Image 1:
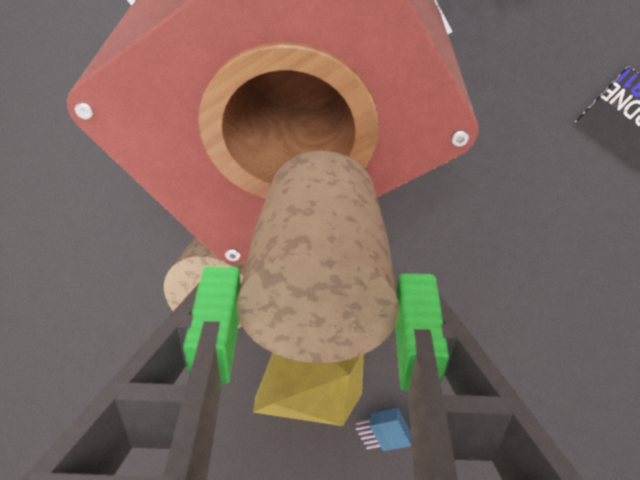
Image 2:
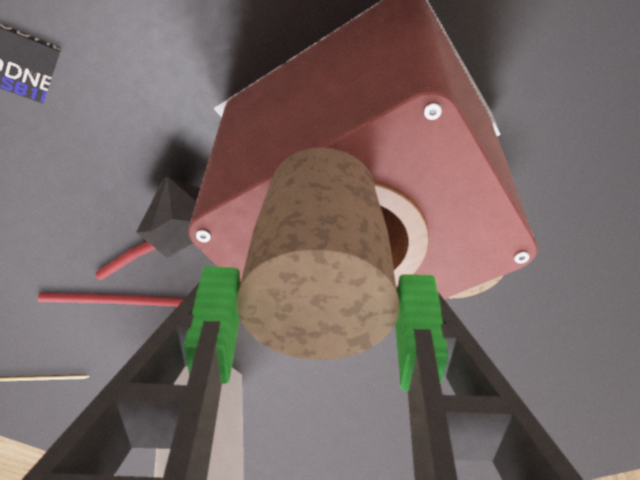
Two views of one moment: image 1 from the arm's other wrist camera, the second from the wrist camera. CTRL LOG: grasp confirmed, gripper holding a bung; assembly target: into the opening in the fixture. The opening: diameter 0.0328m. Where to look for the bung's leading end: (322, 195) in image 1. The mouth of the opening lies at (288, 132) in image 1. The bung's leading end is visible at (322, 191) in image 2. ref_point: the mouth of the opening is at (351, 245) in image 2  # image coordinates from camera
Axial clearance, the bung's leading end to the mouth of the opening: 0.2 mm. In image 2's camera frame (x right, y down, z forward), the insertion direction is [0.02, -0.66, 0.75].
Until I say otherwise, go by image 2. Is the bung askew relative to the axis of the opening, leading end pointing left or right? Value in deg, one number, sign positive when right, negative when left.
0
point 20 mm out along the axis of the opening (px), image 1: (282, 180)
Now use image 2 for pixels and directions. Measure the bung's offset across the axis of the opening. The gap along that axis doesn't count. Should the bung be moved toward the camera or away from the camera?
away from the camera
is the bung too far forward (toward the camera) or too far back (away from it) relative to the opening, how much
too far forward, 19 mm
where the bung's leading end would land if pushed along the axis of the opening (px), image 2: (322, 191)
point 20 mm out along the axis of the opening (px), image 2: (352, 296)
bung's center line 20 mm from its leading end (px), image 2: (320, 242)
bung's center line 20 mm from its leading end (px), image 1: (320, 245)
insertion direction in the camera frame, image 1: [0.02, -0.66, 0.75]
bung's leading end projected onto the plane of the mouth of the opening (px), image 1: (322, 194)
